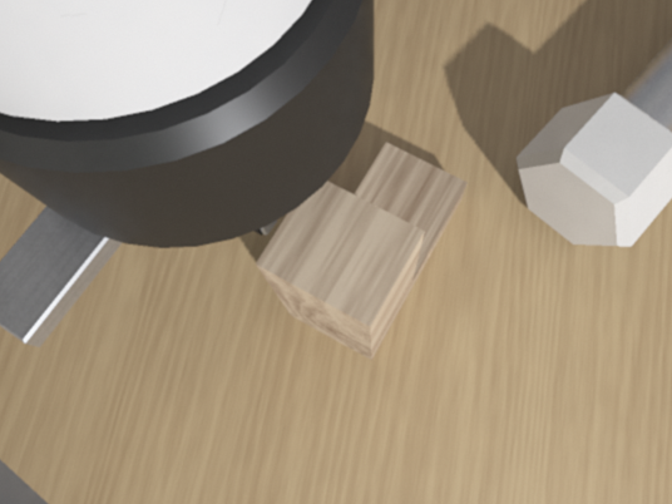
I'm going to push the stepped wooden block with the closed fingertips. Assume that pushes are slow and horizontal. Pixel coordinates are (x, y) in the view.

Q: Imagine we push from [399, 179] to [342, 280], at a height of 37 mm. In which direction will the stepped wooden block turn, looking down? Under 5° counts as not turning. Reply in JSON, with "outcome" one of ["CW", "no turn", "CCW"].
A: {"outcome": "no turn"}
